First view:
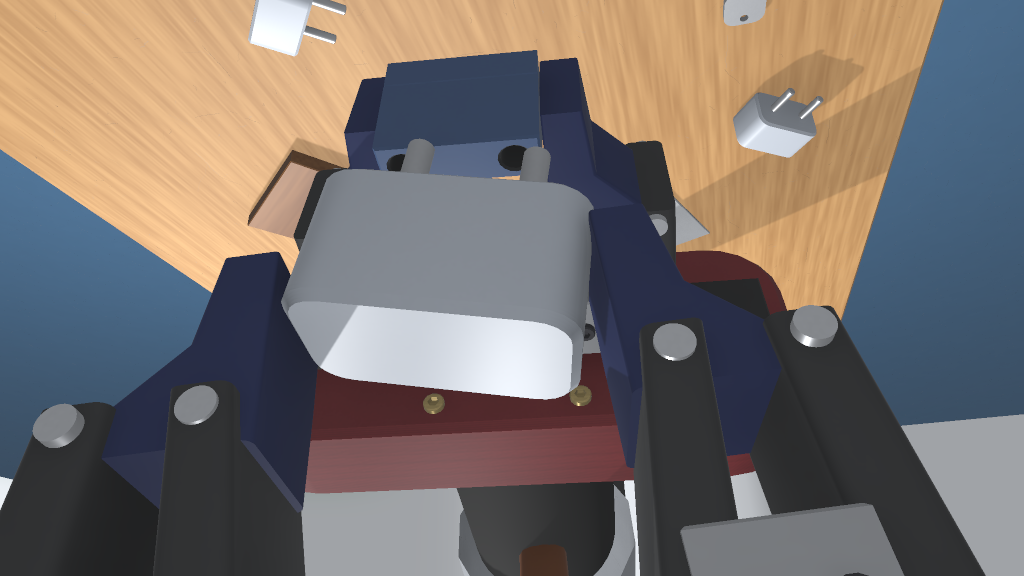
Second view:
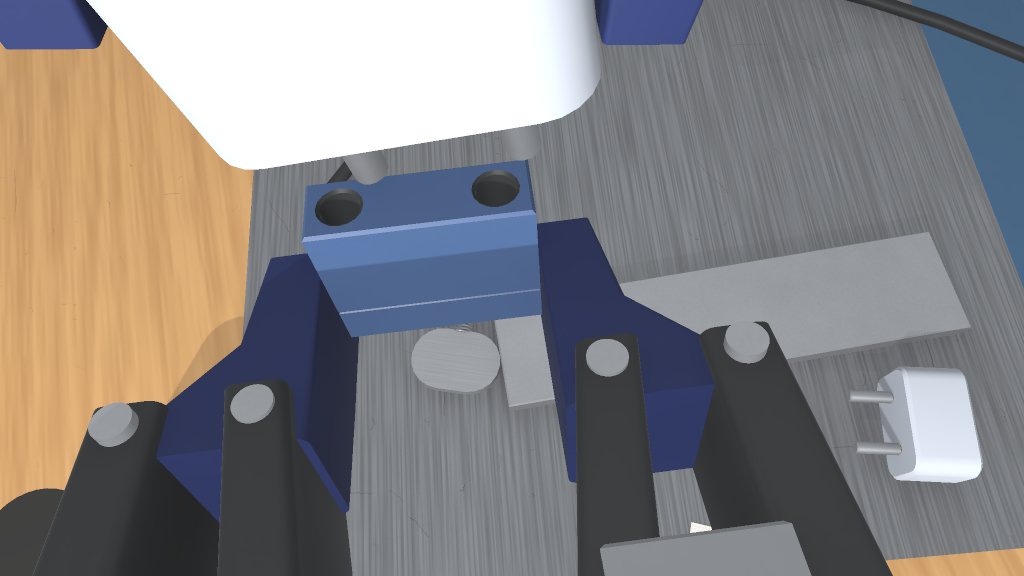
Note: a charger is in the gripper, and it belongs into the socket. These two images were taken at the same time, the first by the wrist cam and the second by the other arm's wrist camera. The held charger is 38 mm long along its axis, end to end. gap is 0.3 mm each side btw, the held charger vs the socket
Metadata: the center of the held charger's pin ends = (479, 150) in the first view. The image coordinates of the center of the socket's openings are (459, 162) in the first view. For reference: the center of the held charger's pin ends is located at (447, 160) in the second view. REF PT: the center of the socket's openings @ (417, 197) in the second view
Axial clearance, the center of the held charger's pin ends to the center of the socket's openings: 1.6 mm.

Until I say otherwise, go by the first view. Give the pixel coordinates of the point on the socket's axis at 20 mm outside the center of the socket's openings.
(452, 253)

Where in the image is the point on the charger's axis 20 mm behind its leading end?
(457, 247)

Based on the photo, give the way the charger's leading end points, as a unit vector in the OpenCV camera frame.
[0.13, -0.82, 0.55]

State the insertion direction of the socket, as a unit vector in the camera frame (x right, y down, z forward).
[0.01, -0.79, 0.61]

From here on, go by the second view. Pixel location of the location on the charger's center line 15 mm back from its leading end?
(408, 69)

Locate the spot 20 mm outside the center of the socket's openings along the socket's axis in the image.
(381, 64)

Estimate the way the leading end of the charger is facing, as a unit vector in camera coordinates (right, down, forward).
[0.19, 0.48, 0.86]

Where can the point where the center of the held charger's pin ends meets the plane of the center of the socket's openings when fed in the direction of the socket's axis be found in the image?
(449, 169)

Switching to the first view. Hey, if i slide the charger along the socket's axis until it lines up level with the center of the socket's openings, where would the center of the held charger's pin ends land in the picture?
(479, 143)

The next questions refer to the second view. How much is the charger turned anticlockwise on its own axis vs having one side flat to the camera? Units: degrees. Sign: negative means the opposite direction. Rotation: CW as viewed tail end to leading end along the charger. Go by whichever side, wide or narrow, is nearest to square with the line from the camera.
-18

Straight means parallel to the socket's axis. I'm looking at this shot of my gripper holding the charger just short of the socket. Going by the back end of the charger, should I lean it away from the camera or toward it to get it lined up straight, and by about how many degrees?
Away from the camera, 2°

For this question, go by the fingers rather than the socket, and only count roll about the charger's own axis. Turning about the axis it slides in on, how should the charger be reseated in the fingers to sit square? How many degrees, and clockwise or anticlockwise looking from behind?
2 degrees anticlockwise

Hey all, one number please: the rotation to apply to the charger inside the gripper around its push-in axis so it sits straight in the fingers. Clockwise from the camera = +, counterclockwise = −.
-2°

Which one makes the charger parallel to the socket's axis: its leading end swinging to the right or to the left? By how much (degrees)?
8 degrees left

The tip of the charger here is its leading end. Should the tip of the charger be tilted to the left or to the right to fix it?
The tip should be tilted to the left.

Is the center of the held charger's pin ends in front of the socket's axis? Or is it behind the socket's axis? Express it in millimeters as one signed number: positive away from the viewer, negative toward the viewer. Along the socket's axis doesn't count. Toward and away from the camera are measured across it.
3.2

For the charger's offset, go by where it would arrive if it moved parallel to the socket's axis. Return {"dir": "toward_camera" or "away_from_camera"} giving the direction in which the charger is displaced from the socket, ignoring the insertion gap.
{"dir": "away_from_camera"}

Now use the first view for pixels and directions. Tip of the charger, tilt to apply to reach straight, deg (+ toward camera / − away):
-4°
